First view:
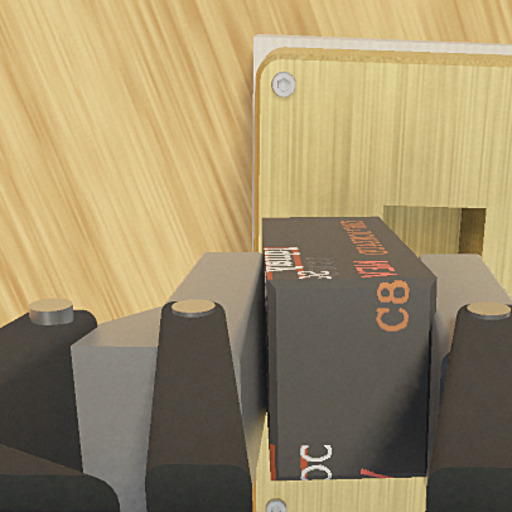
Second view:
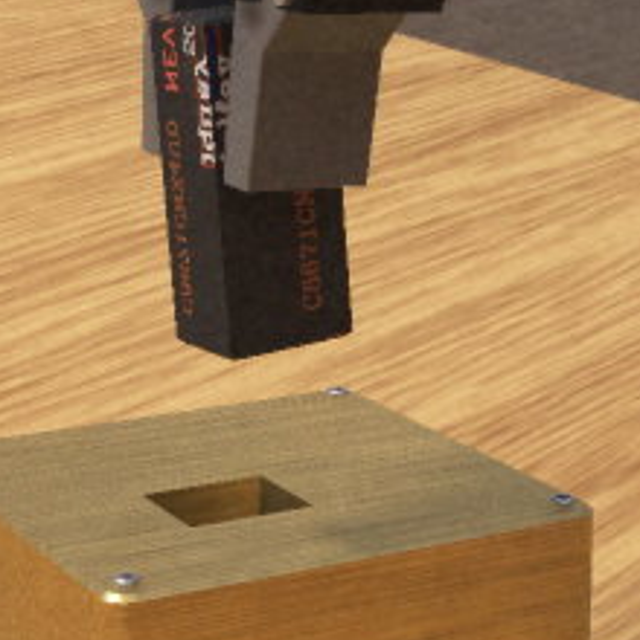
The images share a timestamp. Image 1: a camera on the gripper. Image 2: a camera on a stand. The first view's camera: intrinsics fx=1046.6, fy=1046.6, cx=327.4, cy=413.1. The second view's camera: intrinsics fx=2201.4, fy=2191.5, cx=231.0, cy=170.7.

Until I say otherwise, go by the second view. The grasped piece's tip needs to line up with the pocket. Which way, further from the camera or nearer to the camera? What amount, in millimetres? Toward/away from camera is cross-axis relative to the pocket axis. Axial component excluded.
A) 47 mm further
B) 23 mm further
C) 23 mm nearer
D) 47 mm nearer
B

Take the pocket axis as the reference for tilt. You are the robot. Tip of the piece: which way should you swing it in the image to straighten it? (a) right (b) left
b

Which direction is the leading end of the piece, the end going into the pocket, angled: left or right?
right

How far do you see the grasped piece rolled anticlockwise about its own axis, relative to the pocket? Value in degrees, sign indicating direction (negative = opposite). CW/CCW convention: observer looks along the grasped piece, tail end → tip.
1.7

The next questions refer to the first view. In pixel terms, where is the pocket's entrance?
(430, 269)

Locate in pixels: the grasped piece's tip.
(319, 289)

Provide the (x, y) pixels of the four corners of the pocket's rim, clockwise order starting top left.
(383, 205), (486, 208), (475, 331), (376, 328)

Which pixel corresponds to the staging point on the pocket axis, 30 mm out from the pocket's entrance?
(449, 310)

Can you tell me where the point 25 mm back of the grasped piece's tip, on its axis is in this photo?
(331, 321)

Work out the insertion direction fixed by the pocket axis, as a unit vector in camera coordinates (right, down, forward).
[-0.02, -0.36, 0.93]

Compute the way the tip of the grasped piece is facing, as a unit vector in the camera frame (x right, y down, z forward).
[-0.07, -0.30, 0.95]

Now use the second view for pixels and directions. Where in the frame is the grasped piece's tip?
(264, 339)

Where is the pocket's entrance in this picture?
(227, 500)

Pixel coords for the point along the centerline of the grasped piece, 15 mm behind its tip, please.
(257, 255)

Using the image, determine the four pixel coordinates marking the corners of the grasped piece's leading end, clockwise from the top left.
(184, 343), (293, 319), (346, 336), (233, 361)

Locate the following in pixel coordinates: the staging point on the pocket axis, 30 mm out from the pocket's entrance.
(227, 345)

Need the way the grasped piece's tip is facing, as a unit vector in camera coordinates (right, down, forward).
[0.08, 0.98, 0.17]

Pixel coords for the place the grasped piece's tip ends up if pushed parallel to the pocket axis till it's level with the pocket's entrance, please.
(263, 542)

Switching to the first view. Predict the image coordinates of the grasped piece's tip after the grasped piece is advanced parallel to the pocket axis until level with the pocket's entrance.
(317, 242)
